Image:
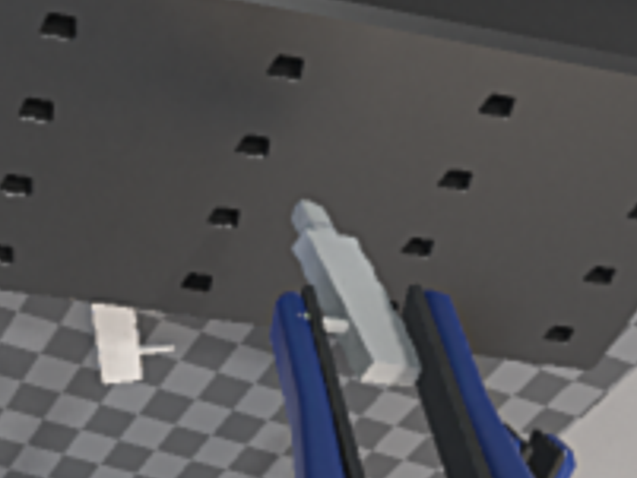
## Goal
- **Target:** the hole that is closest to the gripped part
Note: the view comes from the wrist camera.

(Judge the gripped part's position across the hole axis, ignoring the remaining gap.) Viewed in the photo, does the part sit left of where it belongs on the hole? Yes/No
No
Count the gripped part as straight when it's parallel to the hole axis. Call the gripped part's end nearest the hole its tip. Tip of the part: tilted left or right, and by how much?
Left by 7°
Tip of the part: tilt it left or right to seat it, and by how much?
Right by 7°
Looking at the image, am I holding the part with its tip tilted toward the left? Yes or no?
Yes
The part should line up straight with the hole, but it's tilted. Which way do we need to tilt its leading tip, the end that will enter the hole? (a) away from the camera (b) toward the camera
a
